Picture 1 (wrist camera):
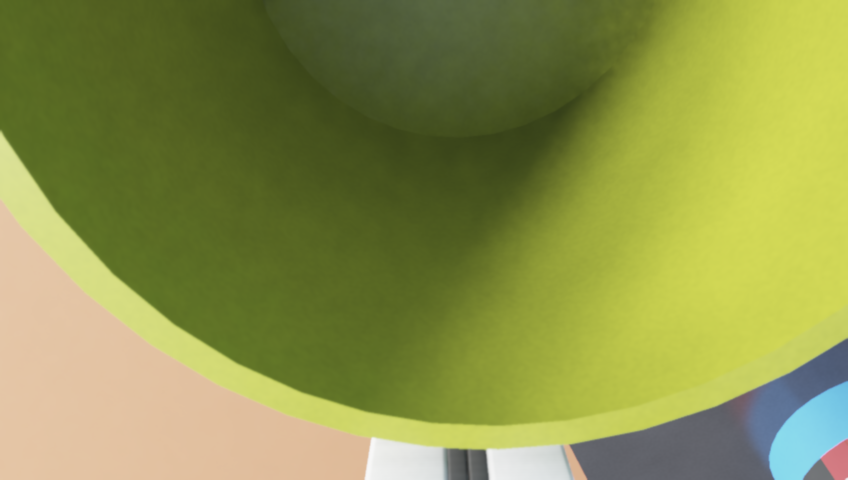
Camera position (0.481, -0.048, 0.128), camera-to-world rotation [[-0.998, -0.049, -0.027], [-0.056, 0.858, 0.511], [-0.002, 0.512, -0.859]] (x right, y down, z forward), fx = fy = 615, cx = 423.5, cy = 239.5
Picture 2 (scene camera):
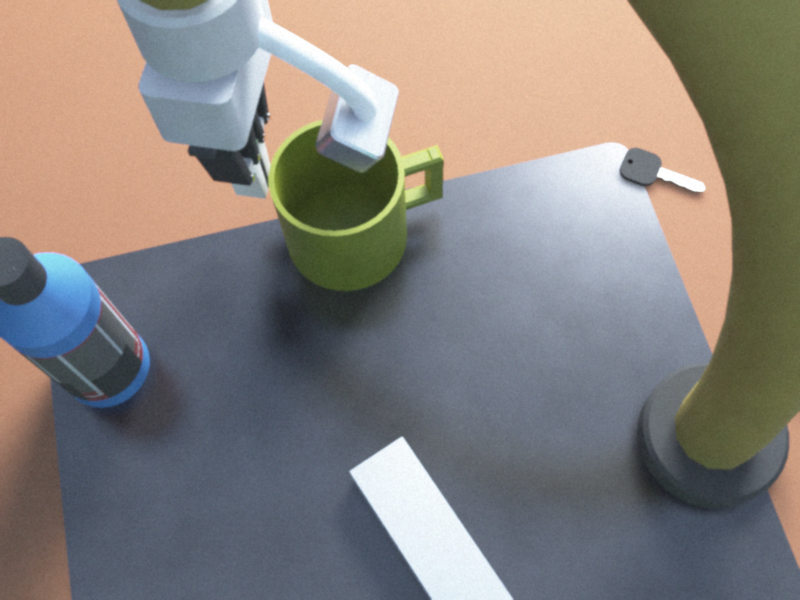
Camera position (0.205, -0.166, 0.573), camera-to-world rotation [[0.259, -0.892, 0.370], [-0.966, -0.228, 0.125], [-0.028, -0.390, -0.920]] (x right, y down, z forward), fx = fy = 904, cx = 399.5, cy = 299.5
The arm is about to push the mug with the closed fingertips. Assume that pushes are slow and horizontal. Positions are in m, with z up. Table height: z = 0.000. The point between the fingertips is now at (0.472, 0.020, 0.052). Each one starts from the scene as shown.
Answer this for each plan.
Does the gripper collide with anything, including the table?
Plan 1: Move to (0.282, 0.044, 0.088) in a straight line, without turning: No
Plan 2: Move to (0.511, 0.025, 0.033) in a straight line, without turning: No
